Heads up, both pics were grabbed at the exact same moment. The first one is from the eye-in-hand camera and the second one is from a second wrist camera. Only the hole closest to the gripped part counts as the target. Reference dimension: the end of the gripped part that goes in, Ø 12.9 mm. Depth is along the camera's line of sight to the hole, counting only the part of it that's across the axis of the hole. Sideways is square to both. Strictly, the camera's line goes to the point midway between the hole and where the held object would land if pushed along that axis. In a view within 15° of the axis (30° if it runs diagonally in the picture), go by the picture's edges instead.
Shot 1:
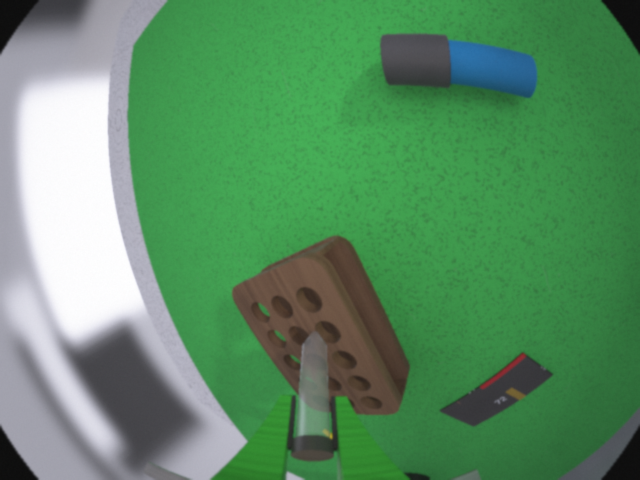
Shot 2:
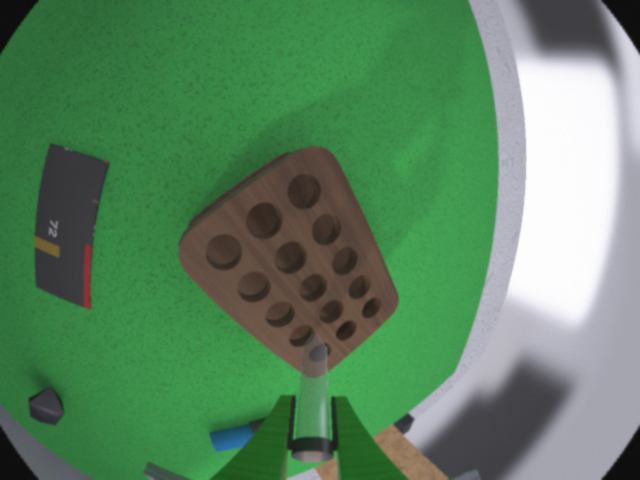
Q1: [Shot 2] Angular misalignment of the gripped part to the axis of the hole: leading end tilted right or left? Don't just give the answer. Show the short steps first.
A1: Leading end at (314, 335)
50 mm back along its center line: (313, 409)
If it were straight, that would be at (365, 396)
The difference has a component of 47.9 px left
At about 2.29 px/mm, that's 47.9 / 2.29 = 20.9 mm
Its tail end leans asin(20.9 / 50) = 25° that way, so its leading end points right
=> Right
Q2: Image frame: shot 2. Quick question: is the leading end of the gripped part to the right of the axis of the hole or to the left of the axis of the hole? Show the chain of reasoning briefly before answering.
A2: Leading end at (314, 335), hole at (302, 336)
Gap along the axis ≈ 3.0 mm
Pushed straight in, it lands at (312, 332)
Its miss has a component of 10.7 px right
Scale that way ≈ 1.68 px/mm
Offset = 10.7 / 1.68 = 6.4 mm
=> Right
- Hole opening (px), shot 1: (327, 332)
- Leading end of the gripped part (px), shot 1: (314, 333)
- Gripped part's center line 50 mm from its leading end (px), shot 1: (313, 407)
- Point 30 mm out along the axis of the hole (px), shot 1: (301, 367)
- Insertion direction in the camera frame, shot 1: [0.45, -0.29, 0.84]
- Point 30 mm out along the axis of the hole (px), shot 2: (327, 370)
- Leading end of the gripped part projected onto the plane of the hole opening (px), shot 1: (317, 330)
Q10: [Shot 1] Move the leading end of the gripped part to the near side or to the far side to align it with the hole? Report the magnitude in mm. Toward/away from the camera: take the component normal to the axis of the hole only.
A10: Near side, 3.6 mm
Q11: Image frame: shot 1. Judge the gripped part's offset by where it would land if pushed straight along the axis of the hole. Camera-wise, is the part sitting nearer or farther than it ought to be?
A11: farther
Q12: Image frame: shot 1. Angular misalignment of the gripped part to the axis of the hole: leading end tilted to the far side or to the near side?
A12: Far side
